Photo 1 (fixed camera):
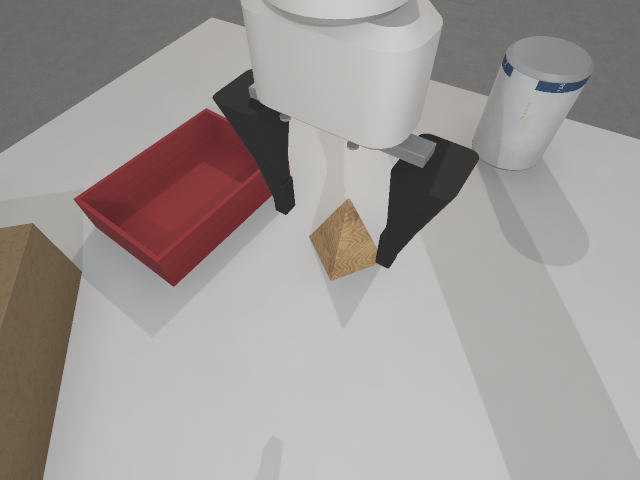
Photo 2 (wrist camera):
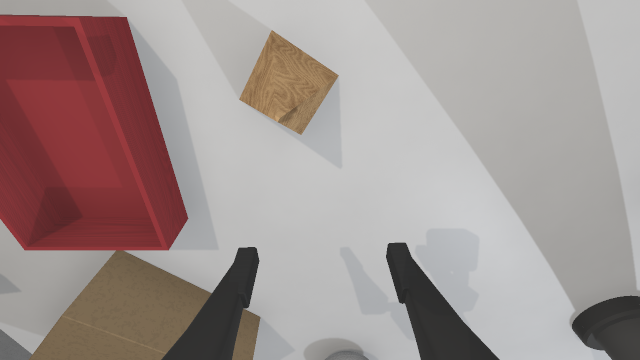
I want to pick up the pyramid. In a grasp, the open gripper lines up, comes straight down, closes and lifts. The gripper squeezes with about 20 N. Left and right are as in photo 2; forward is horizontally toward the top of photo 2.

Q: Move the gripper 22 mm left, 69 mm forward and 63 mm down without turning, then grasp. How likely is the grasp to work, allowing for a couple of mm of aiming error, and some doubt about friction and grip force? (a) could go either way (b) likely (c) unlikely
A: c

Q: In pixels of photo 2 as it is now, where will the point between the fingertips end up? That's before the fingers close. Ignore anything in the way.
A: (280, 81)
